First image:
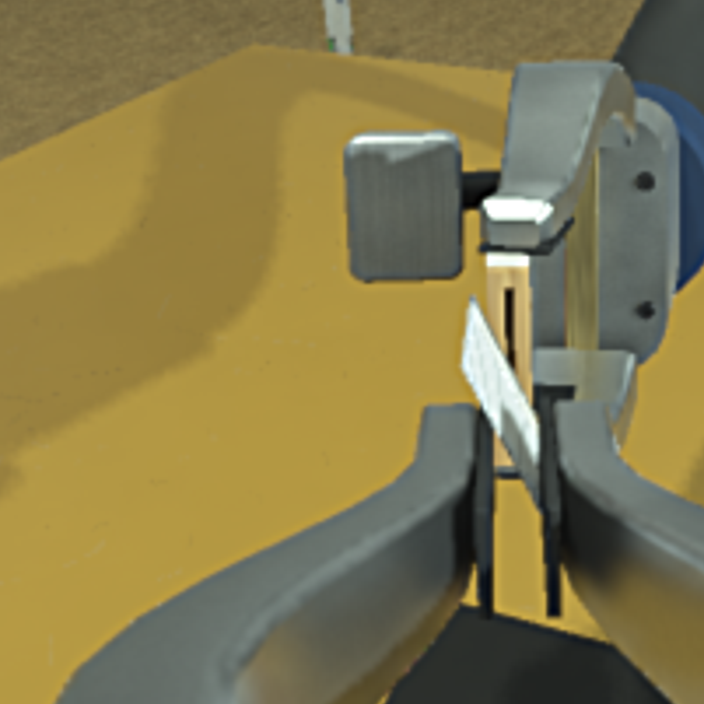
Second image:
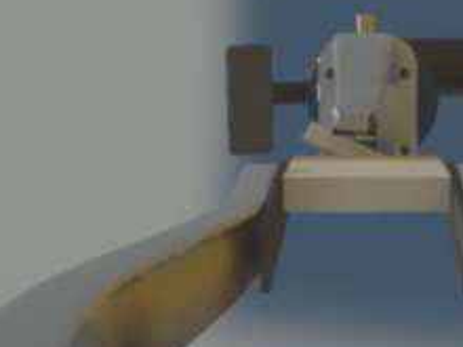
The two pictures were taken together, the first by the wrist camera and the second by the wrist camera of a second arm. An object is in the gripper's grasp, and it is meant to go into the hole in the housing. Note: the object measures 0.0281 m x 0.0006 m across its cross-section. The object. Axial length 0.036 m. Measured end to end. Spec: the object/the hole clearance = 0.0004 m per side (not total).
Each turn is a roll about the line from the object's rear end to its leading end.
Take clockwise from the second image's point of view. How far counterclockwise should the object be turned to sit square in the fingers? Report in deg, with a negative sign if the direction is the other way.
25
